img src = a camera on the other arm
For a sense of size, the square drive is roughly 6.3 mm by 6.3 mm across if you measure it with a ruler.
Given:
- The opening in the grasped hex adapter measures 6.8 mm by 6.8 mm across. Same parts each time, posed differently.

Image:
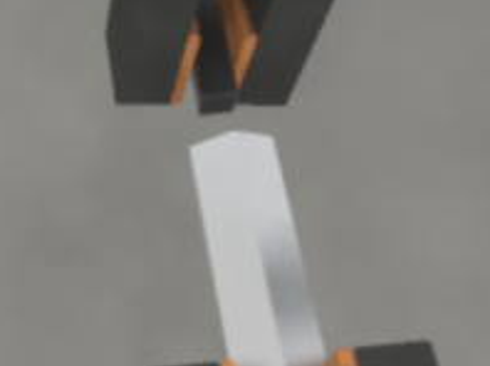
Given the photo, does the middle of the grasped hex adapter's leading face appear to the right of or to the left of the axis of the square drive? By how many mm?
0.0 mm
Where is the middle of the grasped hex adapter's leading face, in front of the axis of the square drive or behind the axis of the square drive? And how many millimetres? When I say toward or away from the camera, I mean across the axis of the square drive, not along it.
0.0 mm

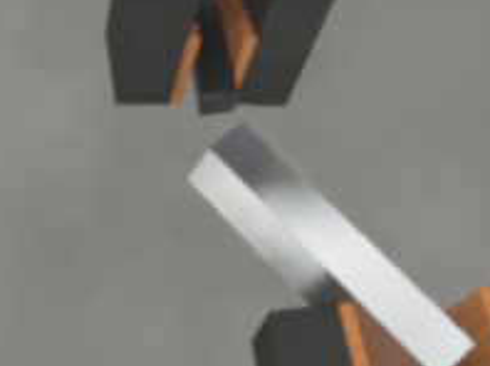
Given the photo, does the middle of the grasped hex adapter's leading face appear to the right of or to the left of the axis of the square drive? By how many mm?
left, 1.3 mm
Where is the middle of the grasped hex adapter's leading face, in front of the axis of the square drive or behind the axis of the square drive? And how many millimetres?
behind, 2.9 mm

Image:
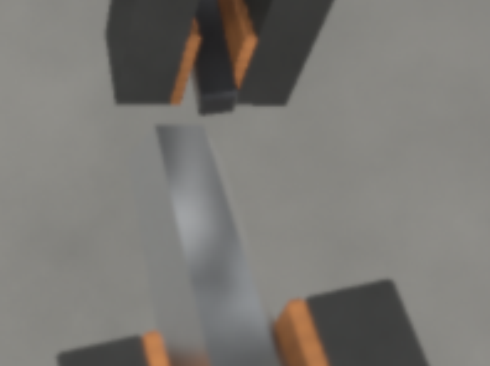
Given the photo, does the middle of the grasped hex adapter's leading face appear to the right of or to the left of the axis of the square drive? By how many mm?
left, 8.5 mm
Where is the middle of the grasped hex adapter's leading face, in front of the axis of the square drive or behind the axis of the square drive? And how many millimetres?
in front, 4.7 mm

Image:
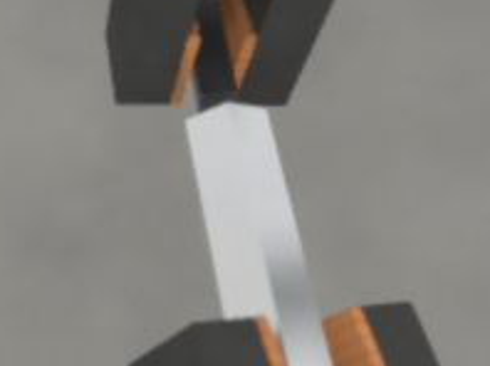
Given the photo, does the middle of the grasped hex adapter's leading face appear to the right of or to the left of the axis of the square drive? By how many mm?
right, 0.1 mm
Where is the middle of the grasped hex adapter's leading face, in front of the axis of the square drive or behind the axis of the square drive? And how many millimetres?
behind, 0.1 mm

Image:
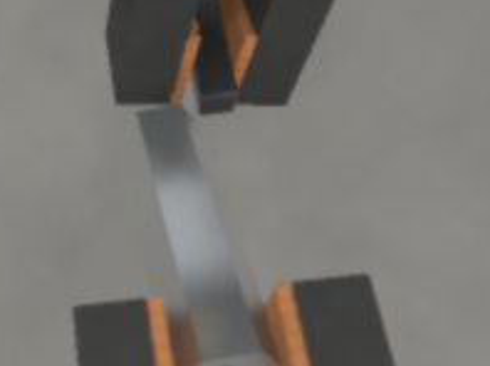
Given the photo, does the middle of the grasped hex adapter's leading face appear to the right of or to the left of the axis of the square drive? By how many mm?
left, 10.6 mm
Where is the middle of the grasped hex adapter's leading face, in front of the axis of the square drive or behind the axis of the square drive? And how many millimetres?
behind, 1.7 mm
